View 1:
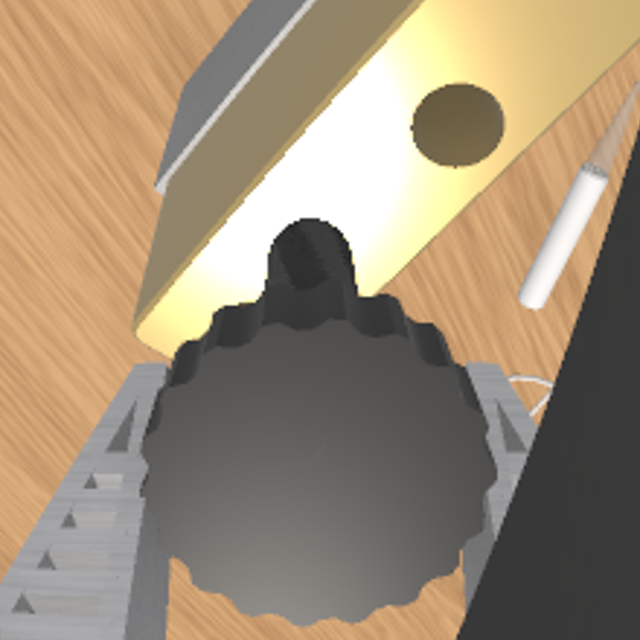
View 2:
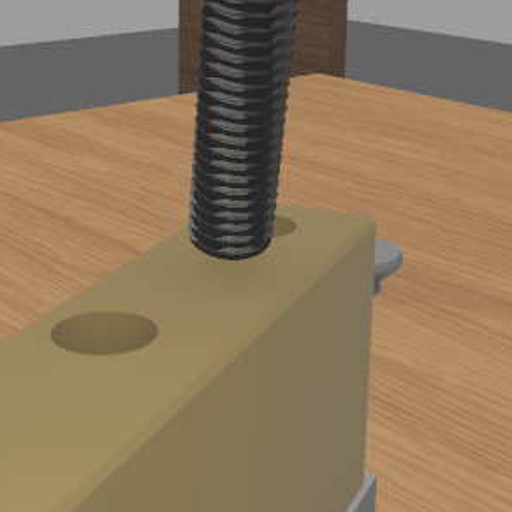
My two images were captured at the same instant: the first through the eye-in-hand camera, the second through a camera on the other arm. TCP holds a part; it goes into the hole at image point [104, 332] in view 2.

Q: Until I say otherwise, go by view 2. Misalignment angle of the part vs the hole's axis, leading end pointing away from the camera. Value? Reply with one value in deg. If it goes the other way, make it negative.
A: +16

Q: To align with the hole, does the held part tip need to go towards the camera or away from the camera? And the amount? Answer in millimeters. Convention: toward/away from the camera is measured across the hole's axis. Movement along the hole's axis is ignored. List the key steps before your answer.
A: View 2: leading end at (229, 236), hole at (104, 332)
View 1: leading end at (310, 256), hole at (458, 126)
Let g be the gap along the axis, d the offset away from view 2's camera, and s the offset to the right in view 2
s ≈ 21.6 mm
In view 2 it looks 16.7 mm out along the axis: 0.92 g + 0.4 d - 0.03 s = 16.7
In view 1 it looks 15.1 mm out along the axis: 0.46 g + 0.76 d - 0.46 s = 15.1
Solving: g = 6.2 mm, d = 29.2 mm
Answer: 29.2 mm towards

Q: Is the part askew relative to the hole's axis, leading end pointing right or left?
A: Left
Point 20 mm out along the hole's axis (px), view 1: (474, 179)
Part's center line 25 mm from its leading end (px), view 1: (311, 301)
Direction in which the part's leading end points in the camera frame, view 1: [-0.02, -0.40, 0.92]
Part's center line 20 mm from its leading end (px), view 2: (237, 144)
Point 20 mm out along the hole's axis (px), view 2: (102, 213)
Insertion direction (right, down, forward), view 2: [-0.01, 0.97, 0.26]
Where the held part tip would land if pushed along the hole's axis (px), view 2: (229, 267)
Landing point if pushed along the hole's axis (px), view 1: (310, 238)
